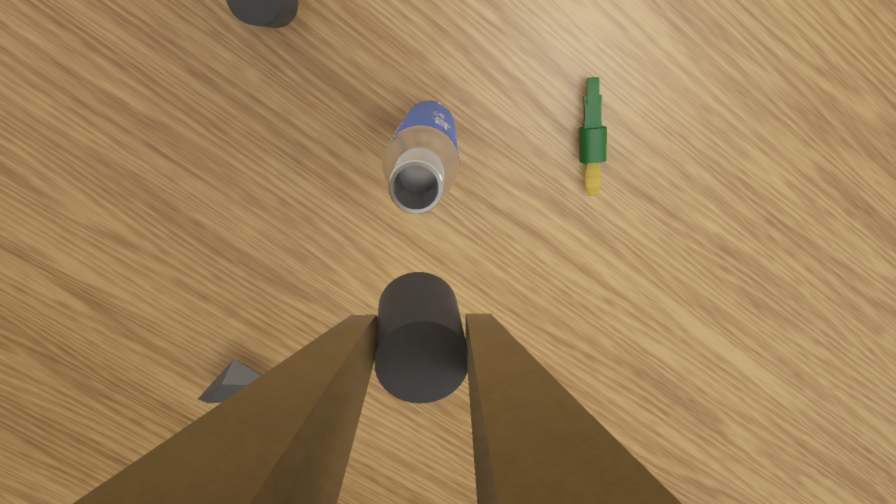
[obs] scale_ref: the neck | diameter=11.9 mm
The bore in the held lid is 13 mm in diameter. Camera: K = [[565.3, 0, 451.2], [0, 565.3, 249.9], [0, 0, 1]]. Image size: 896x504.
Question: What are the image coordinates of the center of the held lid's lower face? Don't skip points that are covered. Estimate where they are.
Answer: [418, 307]
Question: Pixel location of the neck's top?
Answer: [415, 187]
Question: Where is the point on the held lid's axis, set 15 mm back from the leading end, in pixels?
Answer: [420, 340]
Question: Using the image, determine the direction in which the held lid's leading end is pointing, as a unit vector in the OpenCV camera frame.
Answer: [-0.09, -0.35, 0.93]
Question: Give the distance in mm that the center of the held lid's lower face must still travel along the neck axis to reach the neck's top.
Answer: Can't tell exactly when looking along the axis: probably 0 to 6 mm. A look from the side would help.
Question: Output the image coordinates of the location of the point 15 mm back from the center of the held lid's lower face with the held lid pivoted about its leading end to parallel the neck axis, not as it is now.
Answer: [414, 339]
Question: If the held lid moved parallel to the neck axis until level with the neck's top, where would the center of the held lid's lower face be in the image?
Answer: [418, 303]
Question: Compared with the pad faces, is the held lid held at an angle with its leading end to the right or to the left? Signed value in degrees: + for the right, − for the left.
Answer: -5
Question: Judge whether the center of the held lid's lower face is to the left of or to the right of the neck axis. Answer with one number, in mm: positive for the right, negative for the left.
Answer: 4.3
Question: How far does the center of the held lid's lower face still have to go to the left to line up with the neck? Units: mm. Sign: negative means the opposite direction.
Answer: 4.3
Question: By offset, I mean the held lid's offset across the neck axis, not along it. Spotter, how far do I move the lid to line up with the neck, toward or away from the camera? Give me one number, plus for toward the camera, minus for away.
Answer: +26.8 mm
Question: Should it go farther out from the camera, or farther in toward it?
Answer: Farther in toward the camera, 26.8 mm.
